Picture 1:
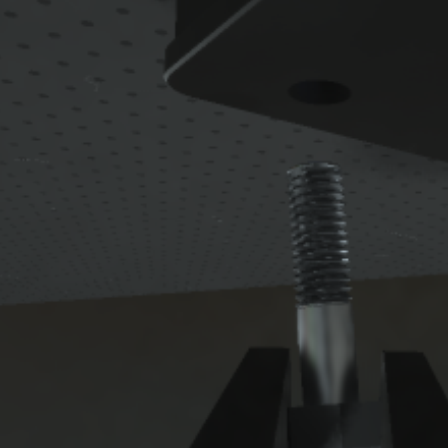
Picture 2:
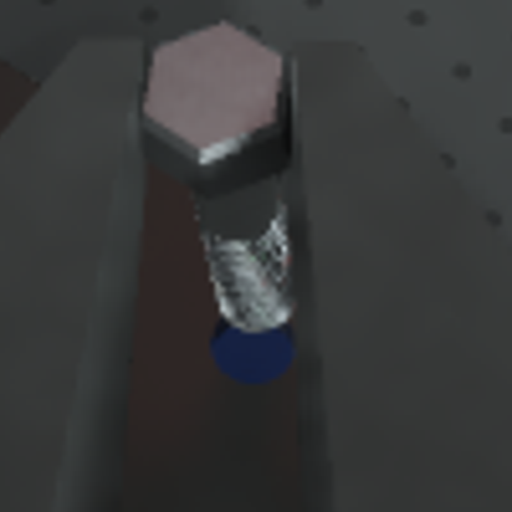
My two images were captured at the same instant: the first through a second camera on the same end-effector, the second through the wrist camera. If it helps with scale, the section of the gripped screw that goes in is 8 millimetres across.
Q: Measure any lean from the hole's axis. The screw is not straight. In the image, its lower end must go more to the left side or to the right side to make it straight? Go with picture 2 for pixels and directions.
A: left
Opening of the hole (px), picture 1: (319, 92)
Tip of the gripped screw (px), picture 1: (314, 169)
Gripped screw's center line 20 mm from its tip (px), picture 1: (324, 313)
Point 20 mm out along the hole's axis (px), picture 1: (315, 236)
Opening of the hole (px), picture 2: (253, 344)
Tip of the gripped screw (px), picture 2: (258, 297)
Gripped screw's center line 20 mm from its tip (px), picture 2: (237, 199)
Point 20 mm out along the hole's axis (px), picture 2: (254, 253)
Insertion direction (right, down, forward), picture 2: [0.01, 0.55, 0.83]
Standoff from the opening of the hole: 10.7 mm
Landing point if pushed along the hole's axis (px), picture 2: (257, 344)
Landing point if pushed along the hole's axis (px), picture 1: (316, 92)
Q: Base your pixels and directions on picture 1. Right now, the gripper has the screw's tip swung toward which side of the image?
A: Left
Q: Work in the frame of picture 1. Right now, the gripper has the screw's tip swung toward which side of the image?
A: Left
